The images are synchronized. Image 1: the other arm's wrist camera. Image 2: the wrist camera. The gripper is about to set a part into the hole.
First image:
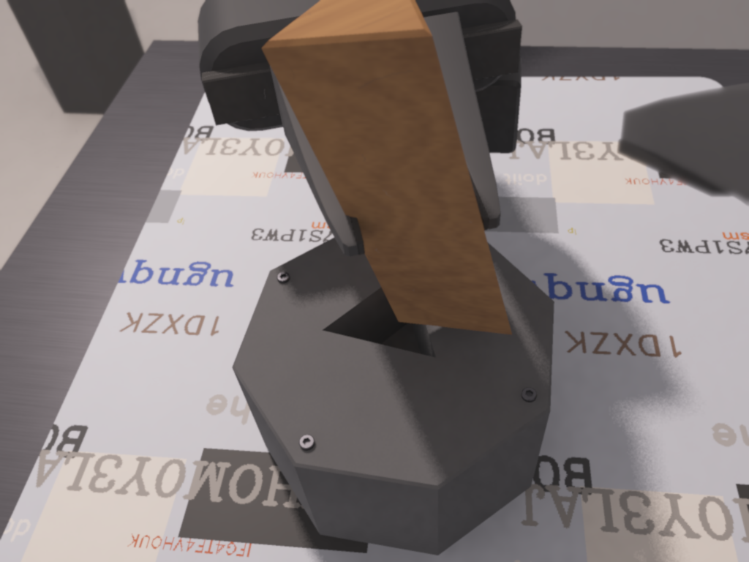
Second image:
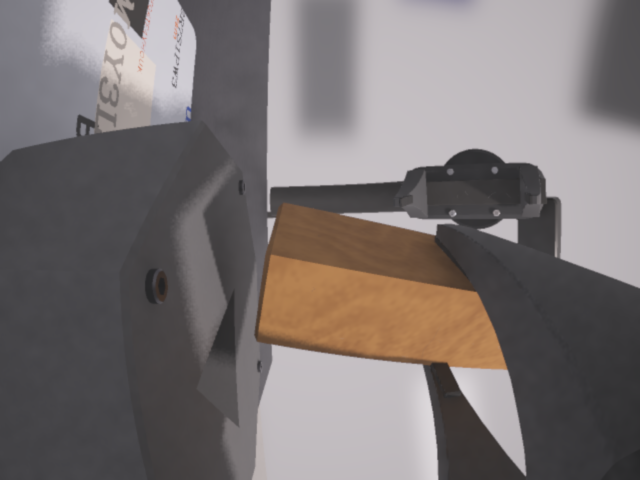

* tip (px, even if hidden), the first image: (462,301)
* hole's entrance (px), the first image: (388,316)
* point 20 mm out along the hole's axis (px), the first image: (384,280)
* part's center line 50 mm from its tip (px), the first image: (426,201)
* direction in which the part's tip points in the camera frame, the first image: [0.29, 0.58, 0.76]
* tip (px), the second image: (265,266)
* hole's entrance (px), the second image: (225,367)
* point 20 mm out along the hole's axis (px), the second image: (305,368)
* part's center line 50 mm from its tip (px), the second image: (456,299)
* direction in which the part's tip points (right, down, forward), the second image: [-0.97, -0.19, -0.11]
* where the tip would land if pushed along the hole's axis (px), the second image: (219,266)
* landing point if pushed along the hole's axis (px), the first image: (461,321)
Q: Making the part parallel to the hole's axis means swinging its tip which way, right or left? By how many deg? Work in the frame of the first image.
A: left, 13°
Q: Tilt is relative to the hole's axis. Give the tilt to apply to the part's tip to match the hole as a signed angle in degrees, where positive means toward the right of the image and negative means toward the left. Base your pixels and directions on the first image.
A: -13°
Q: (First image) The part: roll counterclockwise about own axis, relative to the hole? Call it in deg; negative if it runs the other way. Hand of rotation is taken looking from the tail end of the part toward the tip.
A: 0
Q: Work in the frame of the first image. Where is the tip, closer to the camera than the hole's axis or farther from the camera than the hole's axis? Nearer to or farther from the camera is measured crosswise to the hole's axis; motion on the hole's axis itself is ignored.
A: closer
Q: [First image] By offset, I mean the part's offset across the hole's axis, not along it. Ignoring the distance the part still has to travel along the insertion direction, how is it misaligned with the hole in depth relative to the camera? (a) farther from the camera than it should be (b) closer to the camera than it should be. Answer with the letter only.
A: b
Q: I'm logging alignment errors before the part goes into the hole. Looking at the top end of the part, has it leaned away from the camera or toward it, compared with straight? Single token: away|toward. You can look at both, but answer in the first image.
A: toward
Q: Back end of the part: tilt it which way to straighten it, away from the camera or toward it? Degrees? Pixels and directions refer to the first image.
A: Away from the camera, 3°
